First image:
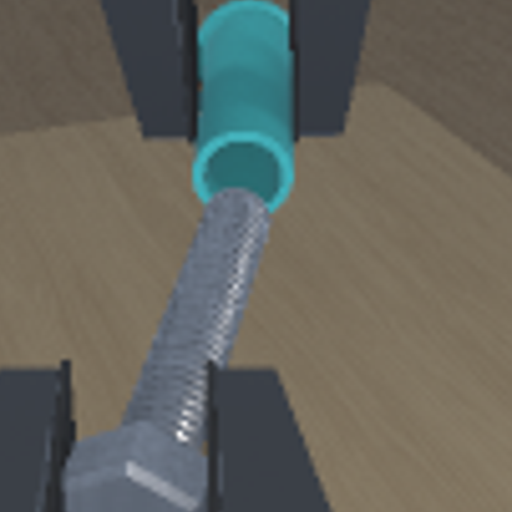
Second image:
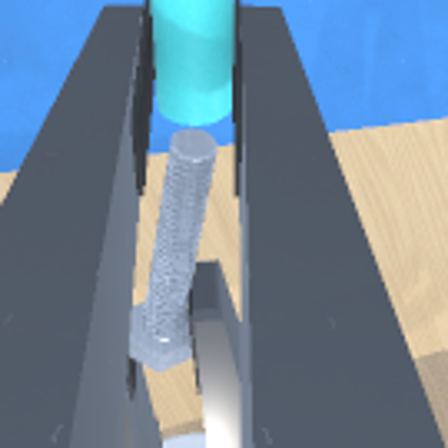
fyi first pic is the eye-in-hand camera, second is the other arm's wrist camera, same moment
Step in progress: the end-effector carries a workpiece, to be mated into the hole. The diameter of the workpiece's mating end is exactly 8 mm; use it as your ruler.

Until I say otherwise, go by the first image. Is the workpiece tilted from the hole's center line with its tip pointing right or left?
Right
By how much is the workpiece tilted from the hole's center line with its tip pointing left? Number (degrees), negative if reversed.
-9
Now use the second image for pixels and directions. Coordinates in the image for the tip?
(194,142)
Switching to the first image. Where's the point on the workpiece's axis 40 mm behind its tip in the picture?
(160,439)
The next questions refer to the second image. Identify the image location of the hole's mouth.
(195,101)
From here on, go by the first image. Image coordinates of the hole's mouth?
(242,176)
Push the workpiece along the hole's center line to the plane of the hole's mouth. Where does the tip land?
(240,178)
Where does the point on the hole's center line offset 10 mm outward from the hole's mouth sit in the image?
(240,221)
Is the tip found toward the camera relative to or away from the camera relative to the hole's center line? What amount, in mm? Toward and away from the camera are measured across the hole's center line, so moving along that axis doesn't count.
Away, 0.3 mm
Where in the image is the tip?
(238,216)
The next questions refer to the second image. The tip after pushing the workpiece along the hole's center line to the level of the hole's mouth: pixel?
(193,100)
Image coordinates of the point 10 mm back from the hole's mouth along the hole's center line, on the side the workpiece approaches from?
(196,149)
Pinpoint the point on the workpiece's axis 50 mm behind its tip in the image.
(160,337)
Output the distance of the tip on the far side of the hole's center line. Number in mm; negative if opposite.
+0.3
